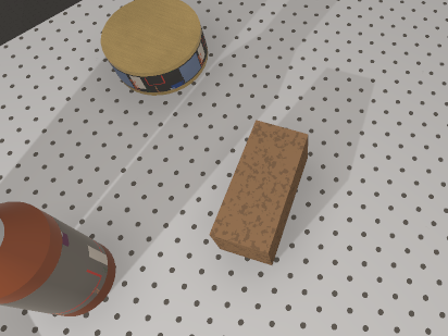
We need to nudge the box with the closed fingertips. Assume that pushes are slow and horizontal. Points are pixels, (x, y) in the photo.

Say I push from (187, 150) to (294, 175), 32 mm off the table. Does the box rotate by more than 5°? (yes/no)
yes
